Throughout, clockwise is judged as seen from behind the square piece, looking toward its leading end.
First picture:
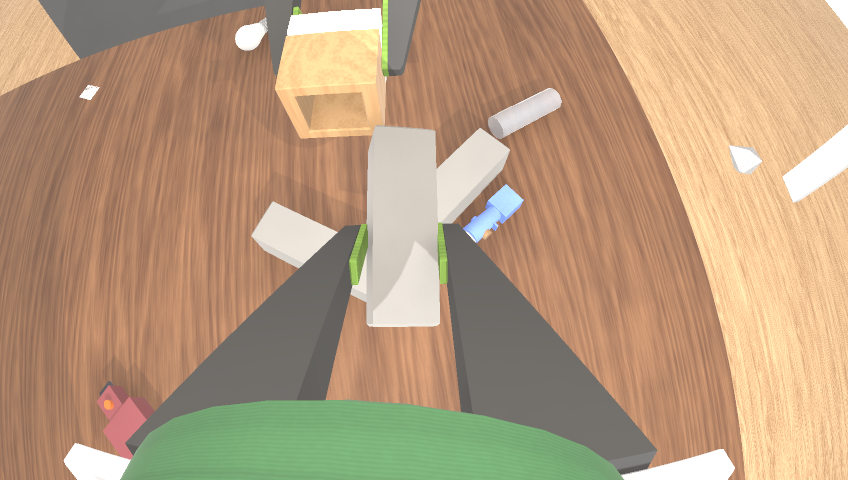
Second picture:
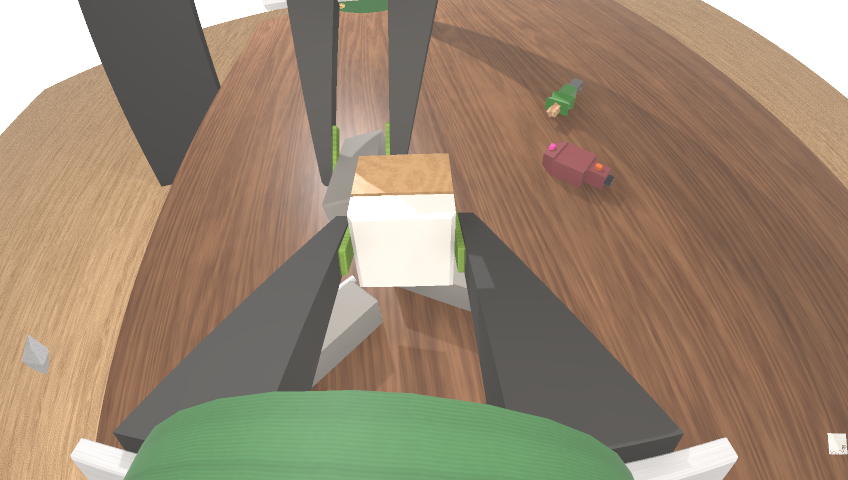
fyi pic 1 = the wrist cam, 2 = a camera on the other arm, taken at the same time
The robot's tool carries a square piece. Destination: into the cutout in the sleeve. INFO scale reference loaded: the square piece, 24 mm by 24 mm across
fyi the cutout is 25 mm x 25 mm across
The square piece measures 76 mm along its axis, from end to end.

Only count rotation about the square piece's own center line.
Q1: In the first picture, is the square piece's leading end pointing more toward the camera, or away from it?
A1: Away
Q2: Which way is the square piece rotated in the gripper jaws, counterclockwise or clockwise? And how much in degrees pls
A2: 13° clockwise
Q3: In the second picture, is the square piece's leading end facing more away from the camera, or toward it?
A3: Toward
